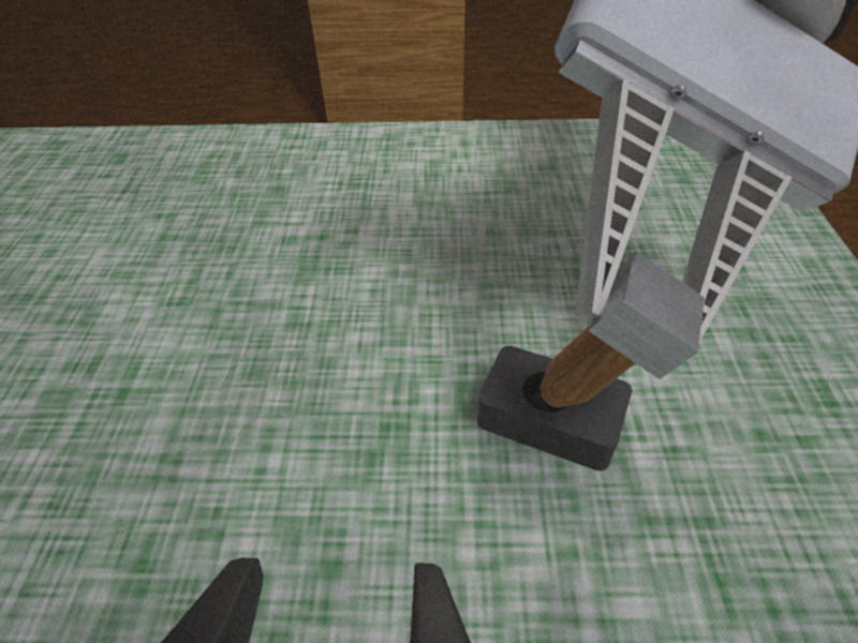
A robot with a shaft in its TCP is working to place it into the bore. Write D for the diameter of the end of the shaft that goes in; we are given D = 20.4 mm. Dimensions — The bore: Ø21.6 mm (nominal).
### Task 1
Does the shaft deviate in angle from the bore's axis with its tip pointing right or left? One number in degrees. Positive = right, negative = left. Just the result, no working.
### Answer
-25

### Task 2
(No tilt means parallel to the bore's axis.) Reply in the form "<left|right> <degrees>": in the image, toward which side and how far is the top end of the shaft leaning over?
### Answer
right 25

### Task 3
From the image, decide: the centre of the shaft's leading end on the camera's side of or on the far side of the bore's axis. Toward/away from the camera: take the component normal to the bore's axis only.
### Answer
Camera's side

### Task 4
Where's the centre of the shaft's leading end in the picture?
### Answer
[553, 393]

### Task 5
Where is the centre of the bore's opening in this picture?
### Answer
[547, 391]

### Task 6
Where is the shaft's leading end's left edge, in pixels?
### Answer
[540, 386]

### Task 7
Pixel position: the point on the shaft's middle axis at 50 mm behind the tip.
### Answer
[635, 324]

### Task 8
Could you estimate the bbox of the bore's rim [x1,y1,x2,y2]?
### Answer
[522, 371, 573, 412]

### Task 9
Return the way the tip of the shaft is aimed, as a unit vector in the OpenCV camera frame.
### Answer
[-0.40, 0.56, 0.73]

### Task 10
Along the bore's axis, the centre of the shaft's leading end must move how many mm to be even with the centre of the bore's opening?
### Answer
14.4 mm

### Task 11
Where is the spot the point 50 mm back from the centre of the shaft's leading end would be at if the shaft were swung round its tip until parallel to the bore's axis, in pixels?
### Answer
[572, 304]

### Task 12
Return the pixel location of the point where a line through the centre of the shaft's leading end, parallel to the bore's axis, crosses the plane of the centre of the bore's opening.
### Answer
[548, 414]

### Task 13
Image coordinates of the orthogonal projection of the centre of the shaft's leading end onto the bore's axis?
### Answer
[552, 370]
